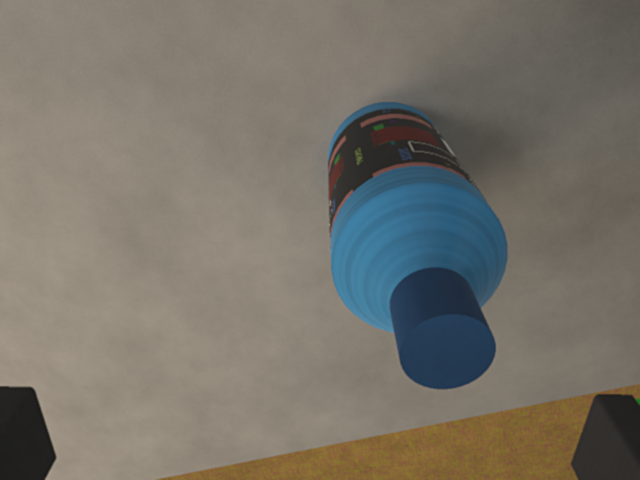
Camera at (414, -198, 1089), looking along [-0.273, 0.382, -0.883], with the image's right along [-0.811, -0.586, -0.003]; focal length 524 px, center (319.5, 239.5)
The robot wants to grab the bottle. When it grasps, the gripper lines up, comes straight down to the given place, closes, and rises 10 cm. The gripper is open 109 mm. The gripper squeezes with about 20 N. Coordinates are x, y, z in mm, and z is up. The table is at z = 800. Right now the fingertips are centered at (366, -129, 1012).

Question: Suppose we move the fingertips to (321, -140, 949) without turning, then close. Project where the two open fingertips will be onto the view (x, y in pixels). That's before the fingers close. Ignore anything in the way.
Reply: (281, 312) and (614, 316)

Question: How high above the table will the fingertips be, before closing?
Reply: 149 mm

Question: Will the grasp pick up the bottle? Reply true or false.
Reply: true
